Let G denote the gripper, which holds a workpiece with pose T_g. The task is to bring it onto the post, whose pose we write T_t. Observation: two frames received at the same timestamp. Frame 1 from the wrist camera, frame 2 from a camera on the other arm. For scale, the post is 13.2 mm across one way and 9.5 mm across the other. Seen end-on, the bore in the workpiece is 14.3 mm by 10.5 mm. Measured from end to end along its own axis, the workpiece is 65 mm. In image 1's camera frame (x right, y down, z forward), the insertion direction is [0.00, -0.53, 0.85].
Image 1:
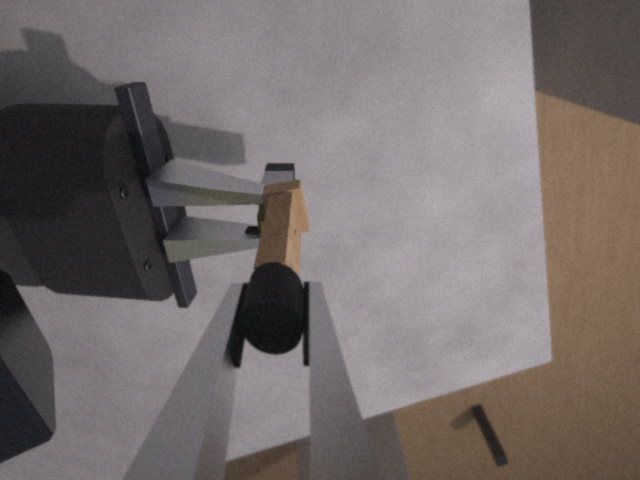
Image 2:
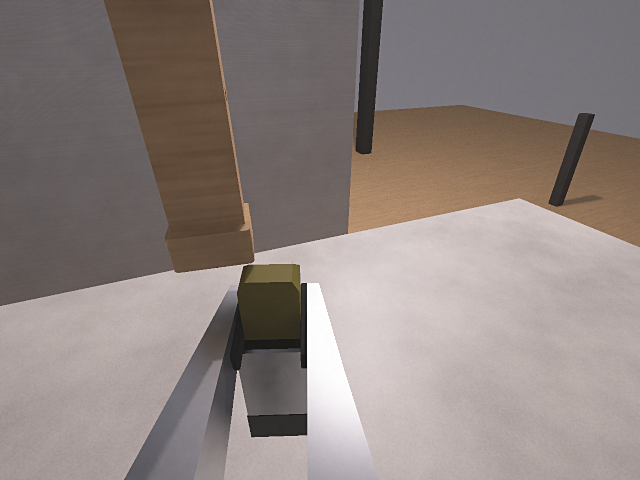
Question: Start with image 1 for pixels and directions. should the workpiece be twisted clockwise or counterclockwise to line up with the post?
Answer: clockwise

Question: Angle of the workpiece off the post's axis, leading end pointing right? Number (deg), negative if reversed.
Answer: -1

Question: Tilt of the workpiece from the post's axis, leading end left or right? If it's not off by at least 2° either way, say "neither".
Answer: neither

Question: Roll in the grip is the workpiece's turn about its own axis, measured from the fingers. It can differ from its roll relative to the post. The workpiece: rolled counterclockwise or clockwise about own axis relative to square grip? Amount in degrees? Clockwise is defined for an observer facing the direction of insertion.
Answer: counterclockwise, 9°

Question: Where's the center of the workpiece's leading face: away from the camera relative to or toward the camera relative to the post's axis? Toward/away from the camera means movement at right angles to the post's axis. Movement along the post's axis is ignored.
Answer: toward

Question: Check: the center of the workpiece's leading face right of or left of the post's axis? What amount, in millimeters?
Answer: right, 4.4 mm

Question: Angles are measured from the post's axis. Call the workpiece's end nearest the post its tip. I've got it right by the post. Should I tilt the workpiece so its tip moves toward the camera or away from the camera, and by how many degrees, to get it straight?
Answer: Tip toward the camera, 2°

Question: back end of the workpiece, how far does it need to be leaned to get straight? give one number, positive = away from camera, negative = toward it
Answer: +2°
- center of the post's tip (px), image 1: (269, 232)
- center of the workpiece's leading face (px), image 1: (287, 203)
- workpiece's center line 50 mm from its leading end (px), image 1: (277, 285)
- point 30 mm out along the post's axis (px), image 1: (258, 279)
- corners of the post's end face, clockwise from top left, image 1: (260, 221), (276, 221), (278, 243), (262, 243)
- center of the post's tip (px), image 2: (269, 272)
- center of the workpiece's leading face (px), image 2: (216, 252)
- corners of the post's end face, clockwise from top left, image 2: (248, 264), (292, 263), (291, 281), (244, 282)
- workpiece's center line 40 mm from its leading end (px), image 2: (176, 65)
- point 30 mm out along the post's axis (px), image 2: (255, 138)
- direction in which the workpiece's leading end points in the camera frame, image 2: [0.03, 0.85, 0.53]
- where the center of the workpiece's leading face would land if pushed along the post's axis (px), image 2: (217, 253)
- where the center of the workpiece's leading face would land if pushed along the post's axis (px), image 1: (287, 202)
